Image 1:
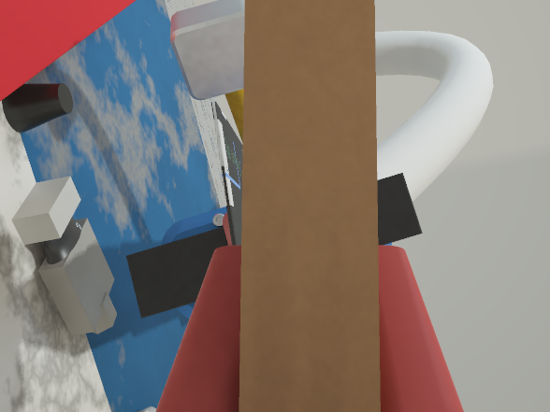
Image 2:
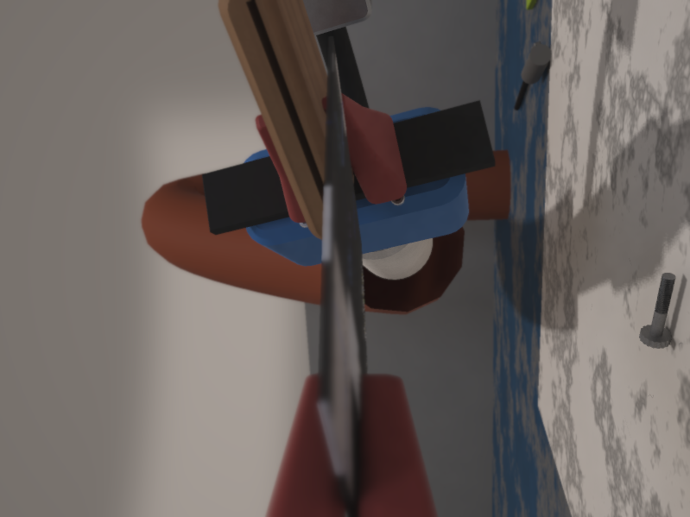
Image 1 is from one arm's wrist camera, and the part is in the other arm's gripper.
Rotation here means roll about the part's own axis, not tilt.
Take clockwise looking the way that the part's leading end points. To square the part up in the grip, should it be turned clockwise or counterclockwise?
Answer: Clockwise
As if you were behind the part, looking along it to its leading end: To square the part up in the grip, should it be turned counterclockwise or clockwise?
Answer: Clockwise
